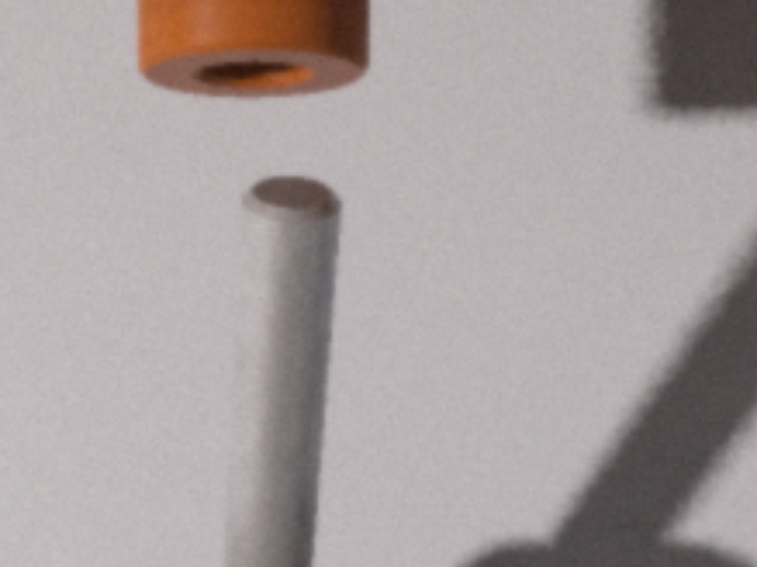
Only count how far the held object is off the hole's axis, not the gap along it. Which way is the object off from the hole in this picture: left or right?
right
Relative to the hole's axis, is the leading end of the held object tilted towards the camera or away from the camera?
Towards
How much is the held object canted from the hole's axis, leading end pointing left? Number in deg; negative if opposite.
-3
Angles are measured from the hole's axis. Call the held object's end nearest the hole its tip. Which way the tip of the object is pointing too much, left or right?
It points too much to the right.
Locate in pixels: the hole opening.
(253, 75)
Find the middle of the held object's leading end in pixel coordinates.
(292, 192)
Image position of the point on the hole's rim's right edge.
(307, 74)
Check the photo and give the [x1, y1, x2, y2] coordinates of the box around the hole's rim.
[199, 63, 307, 86]
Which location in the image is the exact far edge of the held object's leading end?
(293, 175)
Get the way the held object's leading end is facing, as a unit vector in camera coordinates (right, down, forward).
[0.04, -0.80, -0.60]
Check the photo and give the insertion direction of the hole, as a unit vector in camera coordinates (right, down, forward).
[0.00, -1.00, -0.07]
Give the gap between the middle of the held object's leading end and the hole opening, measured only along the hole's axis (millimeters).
7.6
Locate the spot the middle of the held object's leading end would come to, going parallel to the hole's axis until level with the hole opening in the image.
(292, 67)
